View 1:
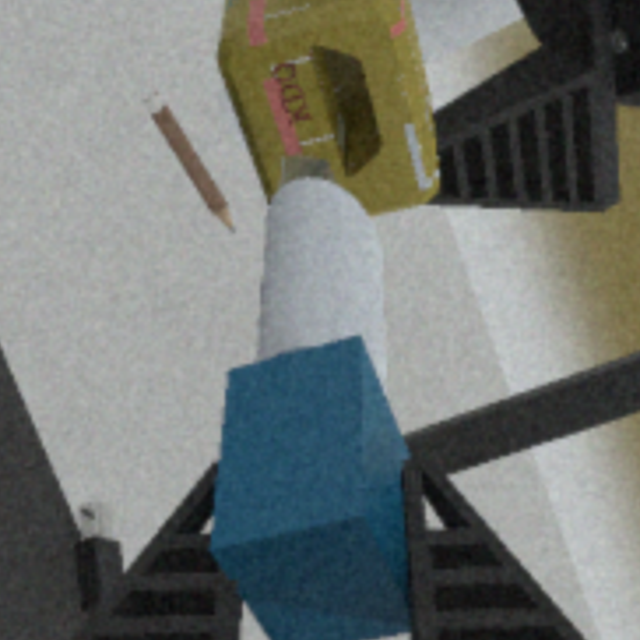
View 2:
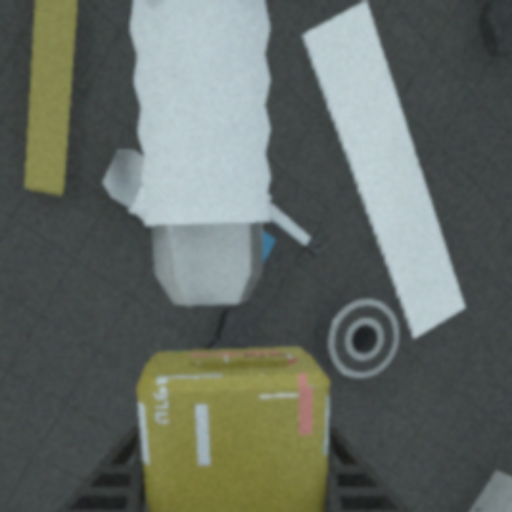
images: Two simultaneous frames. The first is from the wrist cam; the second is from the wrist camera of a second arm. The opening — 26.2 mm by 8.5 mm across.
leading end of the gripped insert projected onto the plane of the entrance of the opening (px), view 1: [326, 153]
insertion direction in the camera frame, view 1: [-0.01, -0.75, 0.66]
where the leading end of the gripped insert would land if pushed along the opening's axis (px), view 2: [213, 359]
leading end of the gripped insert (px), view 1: [325, 192]
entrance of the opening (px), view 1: [349, 110]
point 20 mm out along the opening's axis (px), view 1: [350, 170]
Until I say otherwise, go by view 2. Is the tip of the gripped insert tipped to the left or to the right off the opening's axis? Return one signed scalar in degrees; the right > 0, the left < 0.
0
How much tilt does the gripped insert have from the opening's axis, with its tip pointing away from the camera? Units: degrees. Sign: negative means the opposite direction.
0
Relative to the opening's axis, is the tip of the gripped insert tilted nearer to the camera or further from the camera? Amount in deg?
0 deg
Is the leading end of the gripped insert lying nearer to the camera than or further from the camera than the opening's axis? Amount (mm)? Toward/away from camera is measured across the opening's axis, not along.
further, 6 mm
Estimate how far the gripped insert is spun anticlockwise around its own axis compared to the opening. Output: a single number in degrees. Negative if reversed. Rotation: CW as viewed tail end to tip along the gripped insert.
+4
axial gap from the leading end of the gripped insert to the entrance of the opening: 13 mm
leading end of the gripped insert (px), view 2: [211, 303]
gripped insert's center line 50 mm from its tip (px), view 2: [201, 45]
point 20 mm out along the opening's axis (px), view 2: [242, 273]
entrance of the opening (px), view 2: [244, 364]
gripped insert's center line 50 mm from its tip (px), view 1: [322, 379]
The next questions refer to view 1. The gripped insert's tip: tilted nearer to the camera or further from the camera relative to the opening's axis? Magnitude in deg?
0 deg
